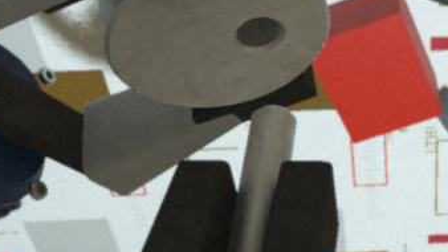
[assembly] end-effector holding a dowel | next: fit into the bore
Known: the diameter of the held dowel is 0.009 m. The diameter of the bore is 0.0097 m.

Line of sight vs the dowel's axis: 57 degrees

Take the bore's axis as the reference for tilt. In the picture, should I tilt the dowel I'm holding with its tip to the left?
Yes

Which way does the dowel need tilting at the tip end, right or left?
Left
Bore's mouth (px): (259, 35)
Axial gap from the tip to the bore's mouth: 21.4 mm
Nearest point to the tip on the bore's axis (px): (283, 112)

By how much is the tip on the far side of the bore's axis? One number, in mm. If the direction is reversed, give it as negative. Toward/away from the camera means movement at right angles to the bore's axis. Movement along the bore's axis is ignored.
-0.6

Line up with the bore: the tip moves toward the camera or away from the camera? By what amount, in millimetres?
Away, 0.6 mm

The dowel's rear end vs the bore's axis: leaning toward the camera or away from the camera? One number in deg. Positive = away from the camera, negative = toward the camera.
-2

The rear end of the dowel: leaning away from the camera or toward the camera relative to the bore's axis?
Toward
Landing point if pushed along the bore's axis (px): (252, 35)
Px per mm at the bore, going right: 4.6

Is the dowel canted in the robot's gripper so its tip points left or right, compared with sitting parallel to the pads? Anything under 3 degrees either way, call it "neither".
neither
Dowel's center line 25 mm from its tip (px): (257, 228)
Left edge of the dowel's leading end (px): (260, 113)
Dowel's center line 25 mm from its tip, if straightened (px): (307, 222)
